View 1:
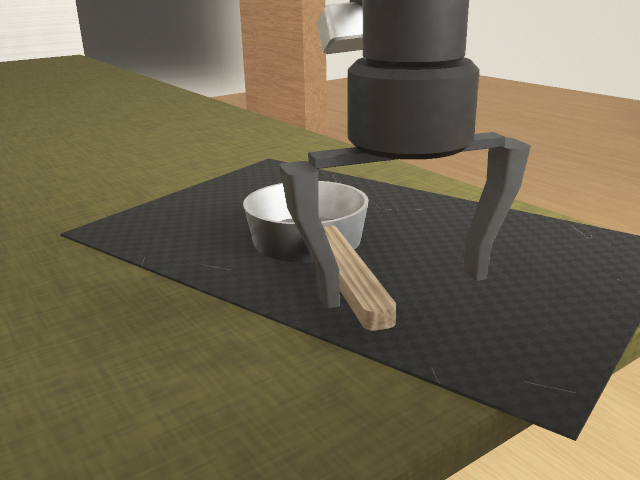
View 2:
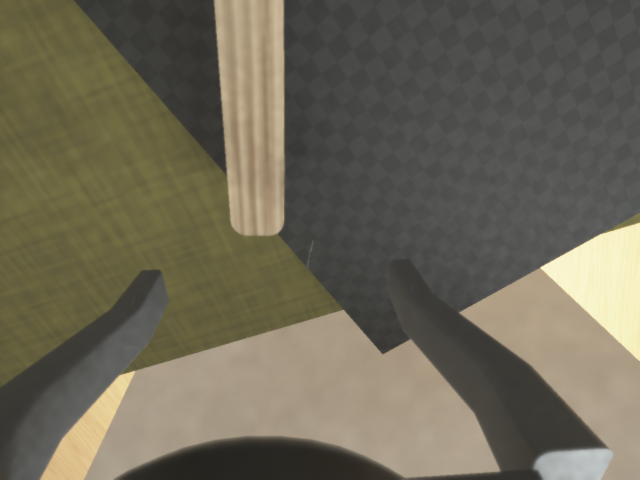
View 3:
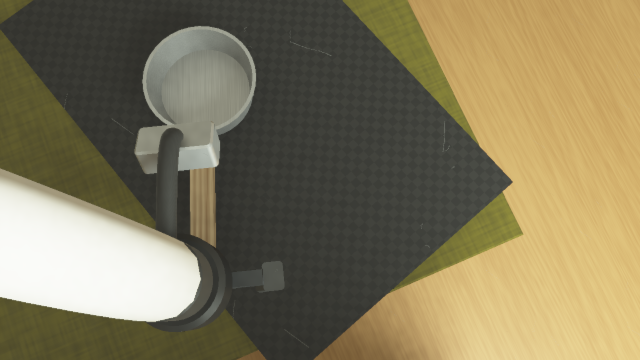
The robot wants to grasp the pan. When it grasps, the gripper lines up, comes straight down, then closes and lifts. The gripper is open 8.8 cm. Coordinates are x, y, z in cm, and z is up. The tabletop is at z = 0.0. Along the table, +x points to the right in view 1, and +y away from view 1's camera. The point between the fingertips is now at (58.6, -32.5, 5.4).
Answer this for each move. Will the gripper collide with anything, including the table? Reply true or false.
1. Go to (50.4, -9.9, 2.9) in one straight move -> true
